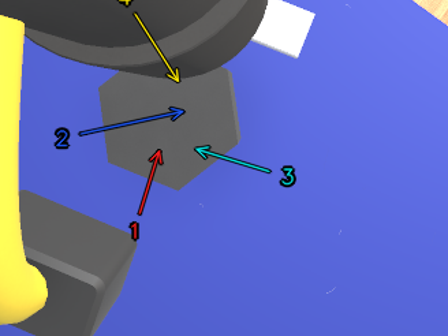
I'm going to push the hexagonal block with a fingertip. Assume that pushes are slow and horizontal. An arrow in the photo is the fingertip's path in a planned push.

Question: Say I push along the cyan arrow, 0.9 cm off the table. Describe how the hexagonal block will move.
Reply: It slides, and turns clockwise by about 10° (seen from above).
